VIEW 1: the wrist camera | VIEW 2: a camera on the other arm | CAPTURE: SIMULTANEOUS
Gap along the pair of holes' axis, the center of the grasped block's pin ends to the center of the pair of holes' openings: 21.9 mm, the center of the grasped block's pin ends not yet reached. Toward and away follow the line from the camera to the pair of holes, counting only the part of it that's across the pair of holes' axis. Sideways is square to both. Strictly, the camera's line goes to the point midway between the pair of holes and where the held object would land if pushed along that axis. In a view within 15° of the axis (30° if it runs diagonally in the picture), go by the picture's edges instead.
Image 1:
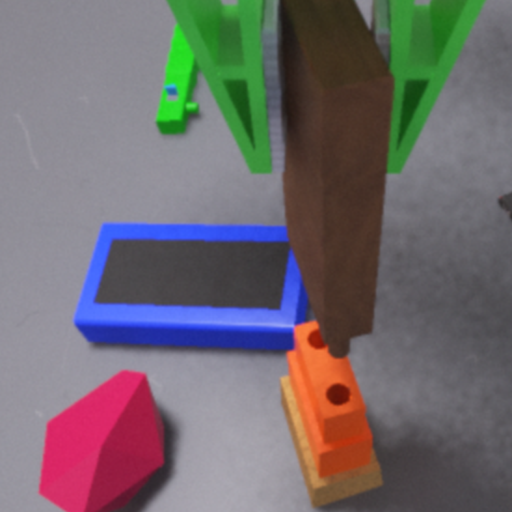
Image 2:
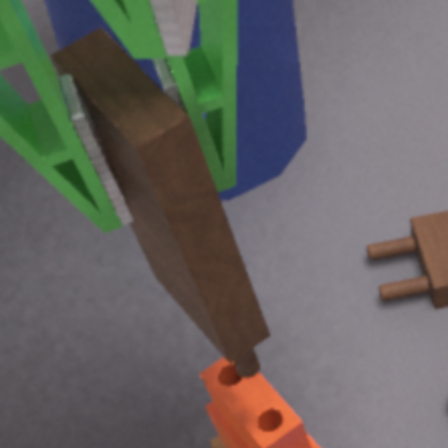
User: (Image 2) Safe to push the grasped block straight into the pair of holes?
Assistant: Yes. It's lined up and straight, so slide it straight in.

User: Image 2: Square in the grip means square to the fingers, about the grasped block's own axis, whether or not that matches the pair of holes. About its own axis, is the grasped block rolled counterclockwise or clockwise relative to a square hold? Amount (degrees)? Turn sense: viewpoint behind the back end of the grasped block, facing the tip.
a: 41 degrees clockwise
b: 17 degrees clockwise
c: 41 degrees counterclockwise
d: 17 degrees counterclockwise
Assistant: d
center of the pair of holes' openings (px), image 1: (328, 365)
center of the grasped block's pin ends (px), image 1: (328, 320)
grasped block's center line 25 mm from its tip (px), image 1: (327, 255)
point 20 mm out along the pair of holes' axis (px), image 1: (328, 324)
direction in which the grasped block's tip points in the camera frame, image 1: [0.00, 0.53, 0.85]
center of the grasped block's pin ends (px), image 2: (228, 346)
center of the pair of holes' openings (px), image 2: (250, 397)
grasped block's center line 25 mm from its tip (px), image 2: (200, 279)
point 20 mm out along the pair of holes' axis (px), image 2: (230, 351)
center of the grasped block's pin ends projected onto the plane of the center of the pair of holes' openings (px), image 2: (250, 396)
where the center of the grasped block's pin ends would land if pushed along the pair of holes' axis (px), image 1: (327, 366)

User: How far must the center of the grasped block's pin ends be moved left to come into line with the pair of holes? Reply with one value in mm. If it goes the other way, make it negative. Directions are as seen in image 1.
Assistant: -0.2
